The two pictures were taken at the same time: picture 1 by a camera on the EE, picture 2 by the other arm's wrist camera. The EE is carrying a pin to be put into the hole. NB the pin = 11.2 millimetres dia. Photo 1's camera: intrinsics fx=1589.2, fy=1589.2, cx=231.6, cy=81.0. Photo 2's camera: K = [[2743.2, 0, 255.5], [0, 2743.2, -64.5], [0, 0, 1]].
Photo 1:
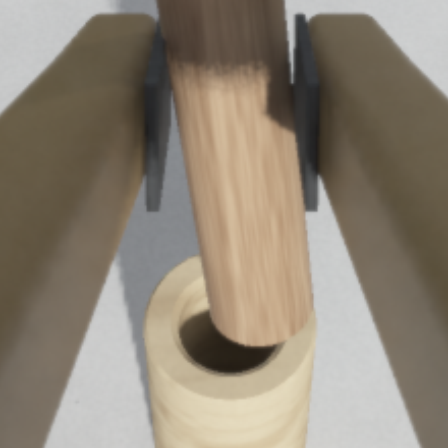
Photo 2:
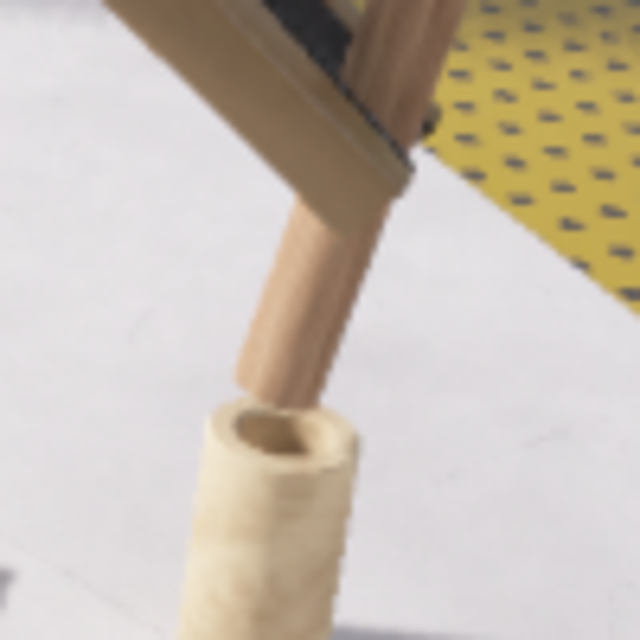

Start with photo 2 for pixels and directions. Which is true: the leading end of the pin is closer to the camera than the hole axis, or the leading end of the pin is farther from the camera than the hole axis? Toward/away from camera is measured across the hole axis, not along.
Closer

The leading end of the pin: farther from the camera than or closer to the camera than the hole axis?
Closer

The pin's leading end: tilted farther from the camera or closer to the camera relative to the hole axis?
Closer

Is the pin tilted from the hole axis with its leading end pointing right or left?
Left

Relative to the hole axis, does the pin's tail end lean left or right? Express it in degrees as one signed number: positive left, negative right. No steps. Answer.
-11

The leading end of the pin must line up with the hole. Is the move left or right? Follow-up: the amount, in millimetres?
Right, 2 mm

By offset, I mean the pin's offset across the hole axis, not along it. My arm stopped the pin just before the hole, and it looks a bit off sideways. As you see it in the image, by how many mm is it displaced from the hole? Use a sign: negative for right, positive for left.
+2 mm
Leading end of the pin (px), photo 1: x=261, y=303
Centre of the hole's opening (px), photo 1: x=230, y=322
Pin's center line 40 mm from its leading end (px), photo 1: x=224, y=27
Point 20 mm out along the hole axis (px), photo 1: x=229, y=231
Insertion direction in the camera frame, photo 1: [0.00, 0.58, 0.81]
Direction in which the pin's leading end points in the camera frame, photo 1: [0.10, 0.71, 0.70]
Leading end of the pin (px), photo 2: x=275, y=388
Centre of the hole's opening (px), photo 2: x=284, y=431
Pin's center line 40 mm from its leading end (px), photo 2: x=384, y=90
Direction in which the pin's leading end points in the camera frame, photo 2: [-0.32, 0.91, 0.25]
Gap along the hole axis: 7 mm
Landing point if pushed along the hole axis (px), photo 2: x=267, y=441
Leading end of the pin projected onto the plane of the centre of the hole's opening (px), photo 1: x=260, y=334
